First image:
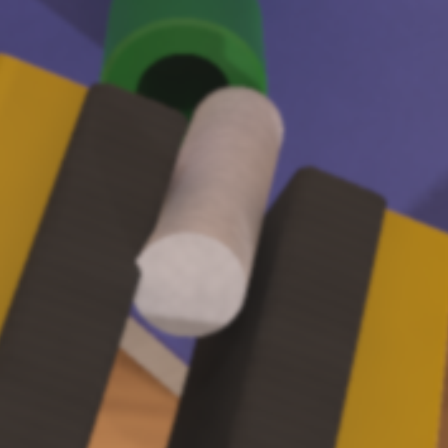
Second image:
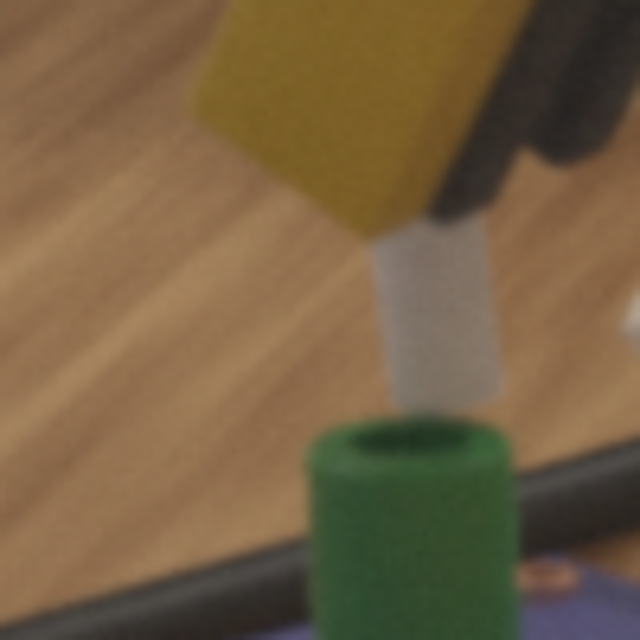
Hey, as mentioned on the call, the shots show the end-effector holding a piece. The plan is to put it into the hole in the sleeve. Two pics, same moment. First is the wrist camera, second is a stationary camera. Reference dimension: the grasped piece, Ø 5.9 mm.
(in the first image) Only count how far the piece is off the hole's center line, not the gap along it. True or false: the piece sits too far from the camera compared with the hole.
True
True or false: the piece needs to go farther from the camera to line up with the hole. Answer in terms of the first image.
False
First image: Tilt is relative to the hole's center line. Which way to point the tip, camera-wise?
Toward the camera.
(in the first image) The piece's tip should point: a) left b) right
a
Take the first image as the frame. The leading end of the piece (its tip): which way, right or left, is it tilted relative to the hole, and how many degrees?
Right, 6°
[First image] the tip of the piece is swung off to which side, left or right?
right
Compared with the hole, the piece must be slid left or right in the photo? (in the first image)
Left
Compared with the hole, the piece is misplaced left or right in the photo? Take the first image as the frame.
Right
